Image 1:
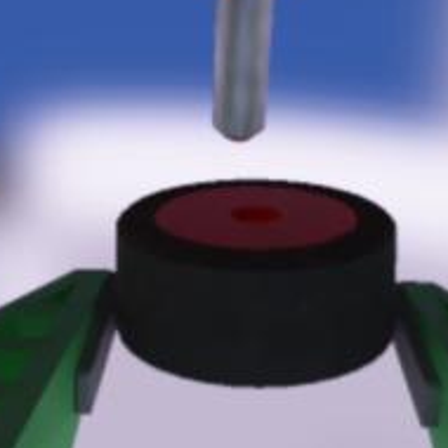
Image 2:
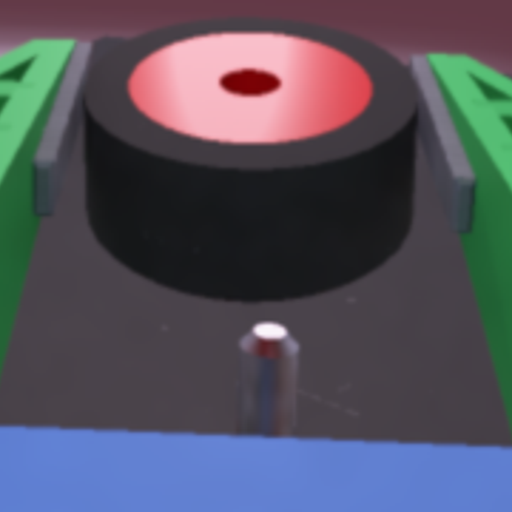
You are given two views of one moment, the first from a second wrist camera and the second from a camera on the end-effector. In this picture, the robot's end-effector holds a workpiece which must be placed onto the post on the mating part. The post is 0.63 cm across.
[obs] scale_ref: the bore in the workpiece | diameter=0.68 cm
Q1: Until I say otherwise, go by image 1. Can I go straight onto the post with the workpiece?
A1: Not yet. Swing the workpiece's tail end 3 degrees to the left and 15 degrees further from the camera, pivoting on its leading end. Move the workpiece 3 mm to the left and 3 mm nearer to the camera. Then slide it straight on.
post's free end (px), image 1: [238, 136]
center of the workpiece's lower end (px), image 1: [256, 214]
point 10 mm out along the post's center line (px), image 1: [234, 206]
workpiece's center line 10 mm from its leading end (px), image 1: [255, 288]
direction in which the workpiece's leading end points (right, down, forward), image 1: [0.00, -0.99, -0.16]
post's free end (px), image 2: [270, 330]
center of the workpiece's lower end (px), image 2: [249, 203]
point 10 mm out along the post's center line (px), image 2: [274, 237]
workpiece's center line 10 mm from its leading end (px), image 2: [249, 121]
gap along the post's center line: 13 mm
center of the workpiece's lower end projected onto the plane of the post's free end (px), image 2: [243, 319]
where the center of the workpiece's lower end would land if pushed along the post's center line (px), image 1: [261, 127]
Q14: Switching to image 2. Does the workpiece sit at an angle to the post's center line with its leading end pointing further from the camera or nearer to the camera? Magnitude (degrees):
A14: further, 15 degrees
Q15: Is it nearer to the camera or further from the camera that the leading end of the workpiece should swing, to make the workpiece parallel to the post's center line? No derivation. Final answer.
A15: nearer
